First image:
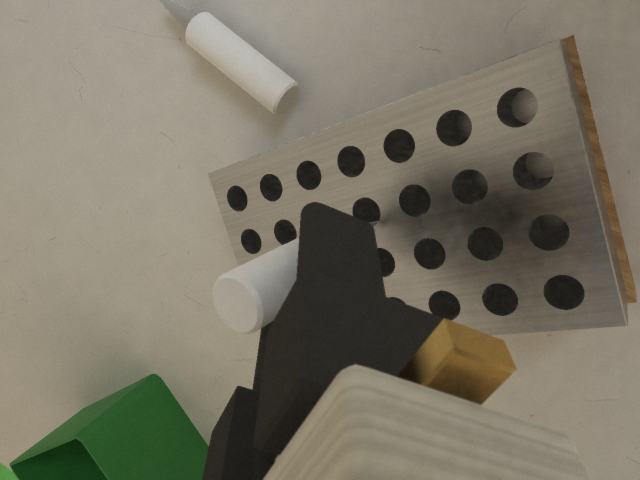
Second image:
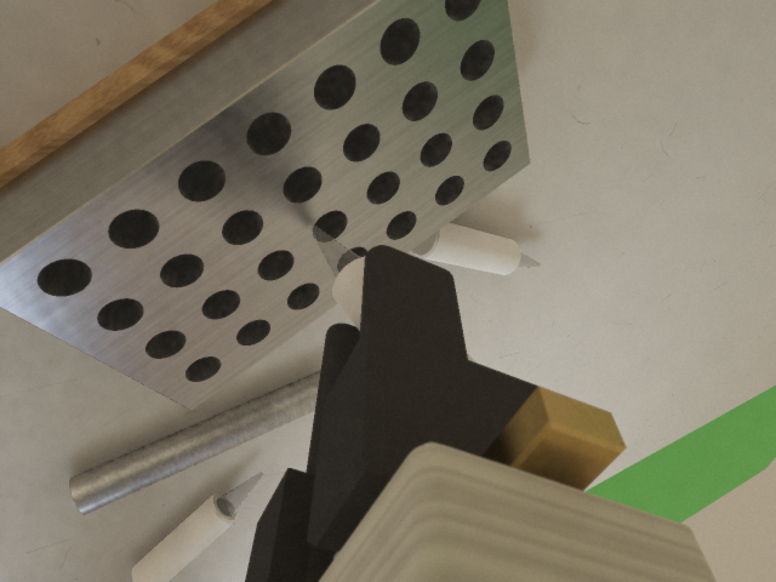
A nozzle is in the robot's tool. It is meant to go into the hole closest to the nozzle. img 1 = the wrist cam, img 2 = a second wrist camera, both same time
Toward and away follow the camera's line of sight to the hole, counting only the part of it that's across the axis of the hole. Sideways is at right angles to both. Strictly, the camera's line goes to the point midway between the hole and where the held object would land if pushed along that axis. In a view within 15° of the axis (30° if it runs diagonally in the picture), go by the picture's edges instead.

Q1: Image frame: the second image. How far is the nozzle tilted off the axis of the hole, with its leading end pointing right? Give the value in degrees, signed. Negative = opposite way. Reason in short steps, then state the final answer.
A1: Leading end at (314, 228)
20 mm back along its center line: (348, 268)
If it were straight, that would be at (346, 271)
The difference has a component of 3.5 px right
At about 3.62 px/mm, that's 3.5 / 3.62 = 1.0 mm
Its back end leans asin(1.0 / 20) = 3° that way, so its leading end points left
=> -3
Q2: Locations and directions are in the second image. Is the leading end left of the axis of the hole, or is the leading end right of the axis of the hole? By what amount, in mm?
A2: 4.2 mm left
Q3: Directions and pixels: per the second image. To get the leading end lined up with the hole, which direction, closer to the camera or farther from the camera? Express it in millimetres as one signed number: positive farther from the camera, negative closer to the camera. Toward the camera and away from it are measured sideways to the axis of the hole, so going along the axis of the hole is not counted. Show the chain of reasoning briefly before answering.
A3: The second image: leading end at (314, 228), hole at (330, 226)
The first image: leading end at (378, 223), hole at (366, 212)
Let g be the gap along the axis, d the offset away from the second image's camera, and s the offset to the right in the second image
s ≈ -4.2 mm
In the second image it looks -2.3 mm out along the axis: 0.74 g + 0.67 d + 0.01 s = -2.3
In the first image it looks 5.6 mm across the axis (down is positive): -0.99 d - 0.14 s = 5.6
Solving: g = 1.5 mm, d = -5.1 mm
=> +5.1
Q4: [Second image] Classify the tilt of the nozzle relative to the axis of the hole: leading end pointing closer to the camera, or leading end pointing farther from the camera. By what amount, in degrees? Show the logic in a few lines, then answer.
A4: If it were straight, the nozzle would be seen about 47° from end-on
It's seen about 46° from end-on
Its back end leans 47 - 46 = 1° closer to the camera, so its leading end points farther from the camera
=> 1° farther
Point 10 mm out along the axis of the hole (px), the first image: (354, 218)
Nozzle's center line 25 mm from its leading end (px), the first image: (344, 242)
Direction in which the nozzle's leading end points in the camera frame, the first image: [0.55, -0.28, 0.79]
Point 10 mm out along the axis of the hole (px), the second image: (345, 246)
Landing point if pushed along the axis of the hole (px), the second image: (312, 225)
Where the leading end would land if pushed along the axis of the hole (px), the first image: (379, 222)
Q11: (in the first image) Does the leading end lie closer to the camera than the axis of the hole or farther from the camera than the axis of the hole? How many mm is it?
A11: 3.3 mm closer
